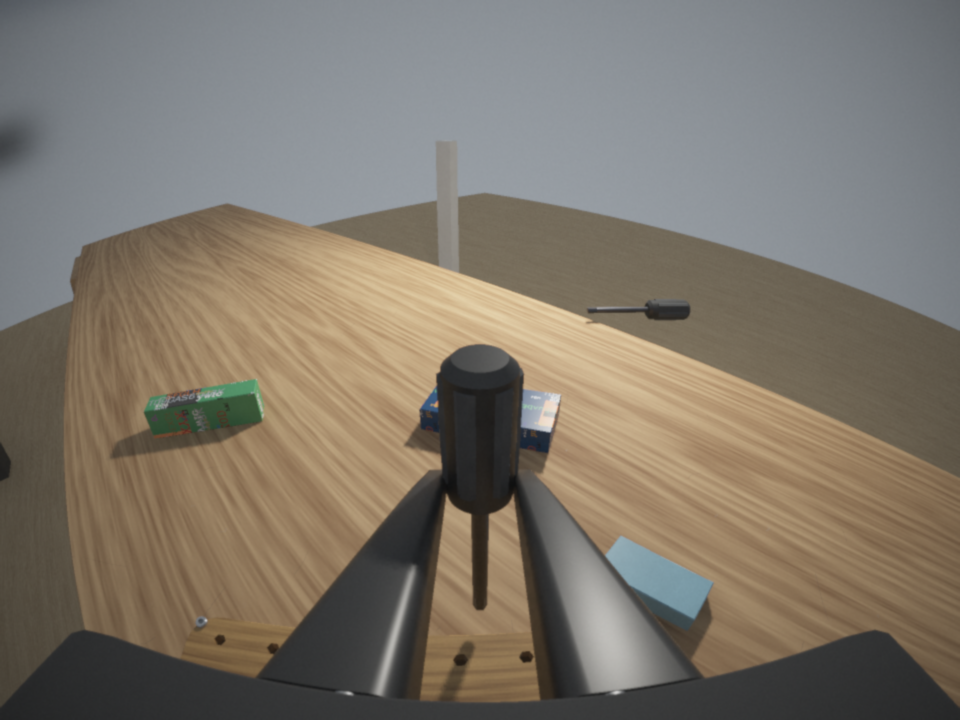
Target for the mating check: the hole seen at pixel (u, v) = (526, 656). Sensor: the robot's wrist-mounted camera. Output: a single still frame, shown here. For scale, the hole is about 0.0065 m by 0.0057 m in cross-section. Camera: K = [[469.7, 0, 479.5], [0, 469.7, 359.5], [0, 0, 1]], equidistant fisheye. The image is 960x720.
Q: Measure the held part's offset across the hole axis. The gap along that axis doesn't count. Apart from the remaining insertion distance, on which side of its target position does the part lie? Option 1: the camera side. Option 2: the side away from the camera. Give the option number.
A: 2
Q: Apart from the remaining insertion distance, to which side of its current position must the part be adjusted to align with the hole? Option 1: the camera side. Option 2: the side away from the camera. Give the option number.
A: 1
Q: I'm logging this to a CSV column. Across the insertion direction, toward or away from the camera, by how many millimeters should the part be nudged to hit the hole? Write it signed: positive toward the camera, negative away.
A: 19.1
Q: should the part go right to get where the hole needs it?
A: yes
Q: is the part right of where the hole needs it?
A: no
